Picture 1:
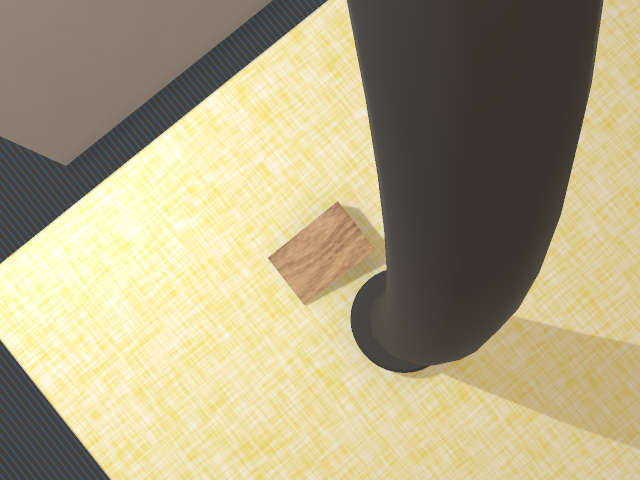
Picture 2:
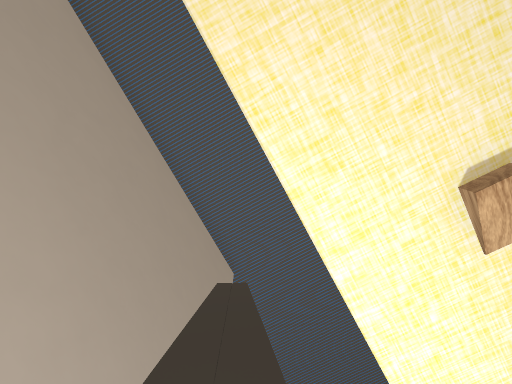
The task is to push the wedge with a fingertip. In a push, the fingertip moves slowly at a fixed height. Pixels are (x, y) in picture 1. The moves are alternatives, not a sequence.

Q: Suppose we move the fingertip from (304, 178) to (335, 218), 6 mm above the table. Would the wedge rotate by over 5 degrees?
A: Yes

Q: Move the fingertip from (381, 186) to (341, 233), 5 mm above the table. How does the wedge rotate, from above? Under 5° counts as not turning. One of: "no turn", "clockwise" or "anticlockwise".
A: no turn

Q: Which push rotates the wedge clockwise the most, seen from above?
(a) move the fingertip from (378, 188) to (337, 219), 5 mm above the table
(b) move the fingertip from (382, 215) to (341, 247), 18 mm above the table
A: (b)

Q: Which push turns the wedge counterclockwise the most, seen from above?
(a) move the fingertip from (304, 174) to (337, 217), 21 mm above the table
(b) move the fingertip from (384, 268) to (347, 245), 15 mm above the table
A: (b)

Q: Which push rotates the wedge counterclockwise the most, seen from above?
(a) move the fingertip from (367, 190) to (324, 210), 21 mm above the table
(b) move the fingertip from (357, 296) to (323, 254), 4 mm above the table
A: (a)
